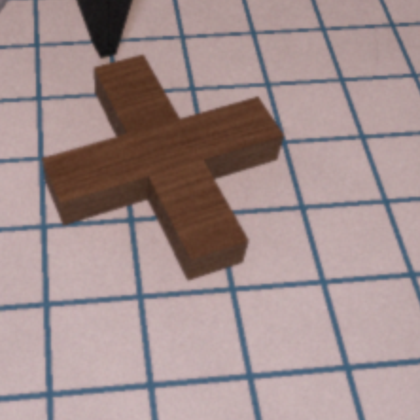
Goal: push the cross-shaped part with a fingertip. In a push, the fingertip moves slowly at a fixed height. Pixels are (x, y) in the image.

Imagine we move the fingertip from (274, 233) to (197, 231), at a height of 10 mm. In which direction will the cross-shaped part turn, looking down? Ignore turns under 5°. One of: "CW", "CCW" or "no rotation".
CW
